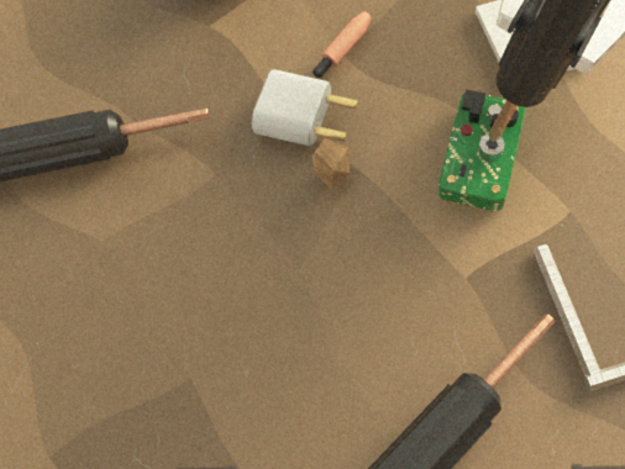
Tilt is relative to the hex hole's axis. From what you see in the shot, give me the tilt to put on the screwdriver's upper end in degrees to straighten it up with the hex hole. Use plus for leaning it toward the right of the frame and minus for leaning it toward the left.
-9°
